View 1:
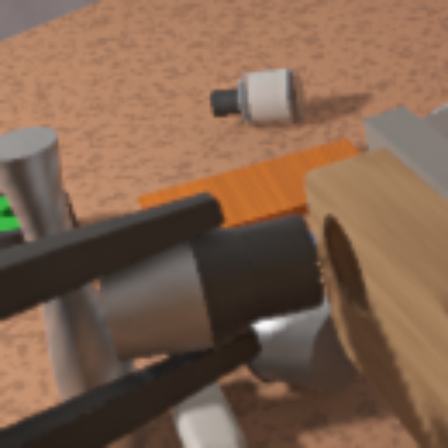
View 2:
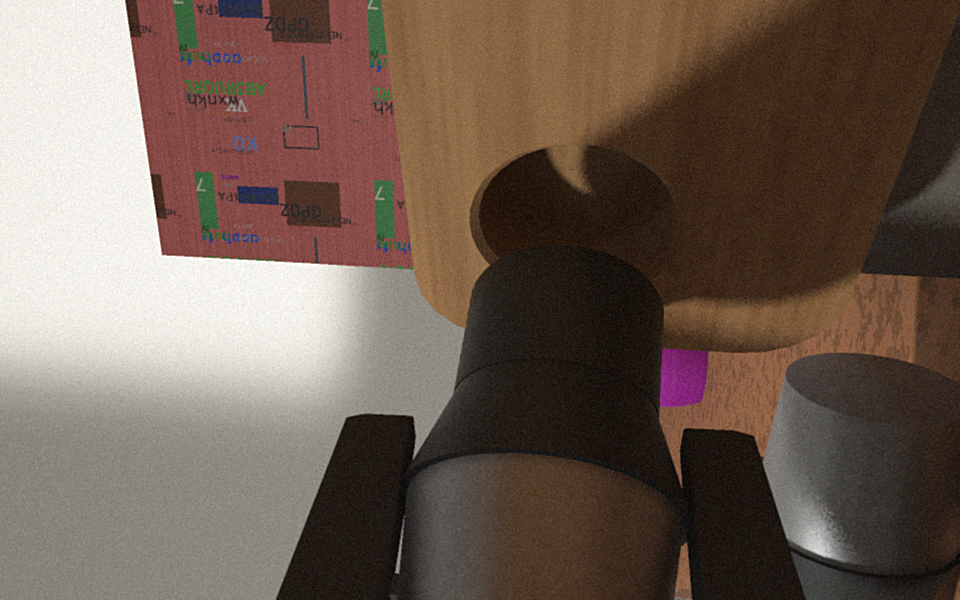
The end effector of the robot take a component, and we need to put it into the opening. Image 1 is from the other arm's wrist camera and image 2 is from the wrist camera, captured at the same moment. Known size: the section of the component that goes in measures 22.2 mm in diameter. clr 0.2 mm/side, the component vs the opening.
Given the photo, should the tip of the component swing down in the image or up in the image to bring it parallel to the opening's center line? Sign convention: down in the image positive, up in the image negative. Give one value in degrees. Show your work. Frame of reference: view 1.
Tip at (312, 260)
30 mm back along its center line: (181, 291)
If it were straight, that would be at (186, 304)
The difference has a component of 13.8 px up in the image
At about 4.5 px/mm, that's 13.8 / 4.5 = 3.1 mm
Its back end leans asin(3.1 / 30) = 6° that way, so its tip points down in the image
Answer: -6

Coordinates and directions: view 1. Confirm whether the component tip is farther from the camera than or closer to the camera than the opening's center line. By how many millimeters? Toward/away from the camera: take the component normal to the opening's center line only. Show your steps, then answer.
View 1: tip at (312, 260), opening at (345, 265)
View 2: tip at (567, 301), opening at (575, 227)
Let g be the gap along the axis, d the offset away from view 1's camera, and s the offset downward in view 1
s ≈ -3.7 mm
In view 1 it looks 6.8 mm out along the axis: 0.97 g + 0.25 d = 6.8
In view 2 it looks -0.5 mm across the axis (right is positive): 0.52 d + 0.86 s = -0.5
Solving: g = 5.7 mm, d = 5.2 mm
Answer: 5.2 mm farther

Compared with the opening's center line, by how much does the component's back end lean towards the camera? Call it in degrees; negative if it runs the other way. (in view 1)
-5

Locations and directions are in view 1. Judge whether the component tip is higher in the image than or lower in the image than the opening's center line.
higher
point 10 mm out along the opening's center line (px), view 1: (304, 280)
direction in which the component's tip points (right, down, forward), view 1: [0.94, -0.23, 0.24]
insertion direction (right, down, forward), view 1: [0.89, -0.32, 0.32]
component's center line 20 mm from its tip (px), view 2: (549, 458)
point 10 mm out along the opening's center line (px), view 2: (572, 291)
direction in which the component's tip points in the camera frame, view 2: [0.14, -0.82, 0.56]
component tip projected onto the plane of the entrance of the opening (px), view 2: (569, 266)
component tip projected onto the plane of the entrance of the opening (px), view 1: (334, 252)

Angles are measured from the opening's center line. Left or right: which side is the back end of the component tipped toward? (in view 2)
Left

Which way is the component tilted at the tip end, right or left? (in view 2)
Right
